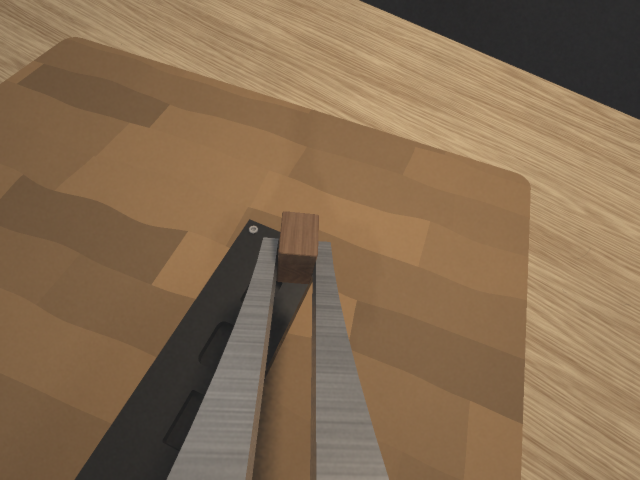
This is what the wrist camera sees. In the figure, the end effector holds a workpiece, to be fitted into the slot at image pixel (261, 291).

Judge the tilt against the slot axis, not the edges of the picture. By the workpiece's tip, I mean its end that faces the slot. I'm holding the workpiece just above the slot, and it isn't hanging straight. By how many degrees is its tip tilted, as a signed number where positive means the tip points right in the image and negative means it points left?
-3°
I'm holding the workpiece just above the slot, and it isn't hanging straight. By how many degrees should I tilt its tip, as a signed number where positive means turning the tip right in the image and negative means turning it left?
3°
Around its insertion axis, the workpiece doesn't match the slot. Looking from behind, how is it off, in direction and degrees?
Counter-clockwise by 22°
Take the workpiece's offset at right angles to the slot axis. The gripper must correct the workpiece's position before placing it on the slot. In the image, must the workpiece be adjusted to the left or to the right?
To the left
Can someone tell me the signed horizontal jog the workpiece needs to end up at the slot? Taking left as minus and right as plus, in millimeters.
-14.2 mm
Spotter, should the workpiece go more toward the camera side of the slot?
No
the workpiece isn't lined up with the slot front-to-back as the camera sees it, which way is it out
forward, toward the camera
